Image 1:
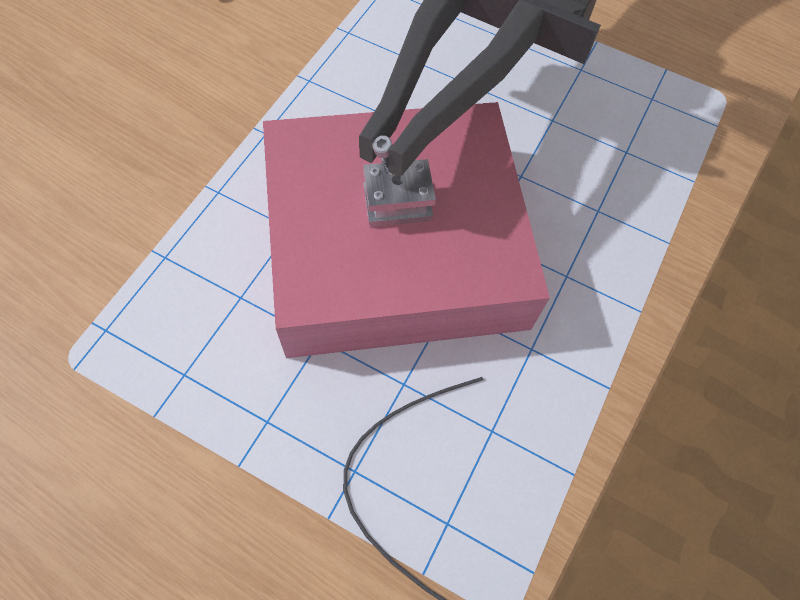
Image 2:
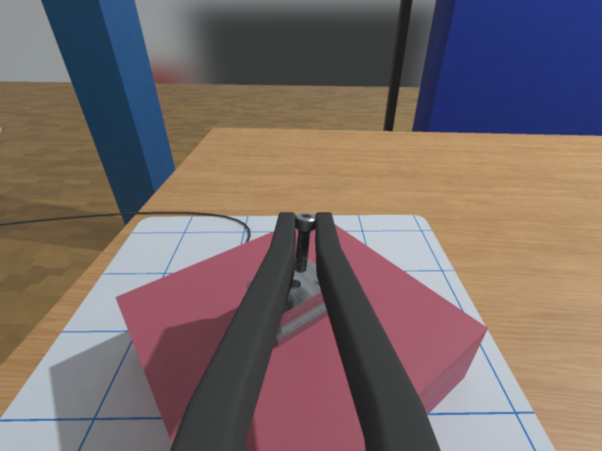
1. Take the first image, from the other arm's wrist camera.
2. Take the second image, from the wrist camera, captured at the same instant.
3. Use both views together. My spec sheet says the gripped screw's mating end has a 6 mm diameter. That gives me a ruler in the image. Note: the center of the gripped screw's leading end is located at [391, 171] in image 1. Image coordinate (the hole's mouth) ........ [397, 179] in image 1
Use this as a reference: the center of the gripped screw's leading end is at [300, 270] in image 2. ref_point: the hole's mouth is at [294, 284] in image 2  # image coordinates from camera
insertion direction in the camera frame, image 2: [0.00, 0.82, 0.57]
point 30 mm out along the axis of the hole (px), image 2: [292, 233]
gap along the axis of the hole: 0.0075 m
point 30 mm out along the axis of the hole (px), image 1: [400, 142]
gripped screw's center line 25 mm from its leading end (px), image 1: [382, 145]
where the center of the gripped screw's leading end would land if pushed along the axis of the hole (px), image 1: [391, 179]
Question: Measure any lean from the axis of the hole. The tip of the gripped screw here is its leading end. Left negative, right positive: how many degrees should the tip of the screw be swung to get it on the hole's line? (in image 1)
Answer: -11°
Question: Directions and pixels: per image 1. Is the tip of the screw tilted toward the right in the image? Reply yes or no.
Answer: yes
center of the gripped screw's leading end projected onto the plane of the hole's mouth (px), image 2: [300, 281]
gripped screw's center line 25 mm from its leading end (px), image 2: [305, 220]
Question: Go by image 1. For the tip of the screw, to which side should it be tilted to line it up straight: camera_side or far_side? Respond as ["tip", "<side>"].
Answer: ["tip", "camera_side"]
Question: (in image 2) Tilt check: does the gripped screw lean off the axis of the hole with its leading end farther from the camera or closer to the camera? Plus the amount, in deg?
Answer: closer, 13 degrees
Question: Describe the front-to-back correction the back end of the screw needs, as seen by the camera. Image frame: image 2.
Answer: Leaning toward the camera
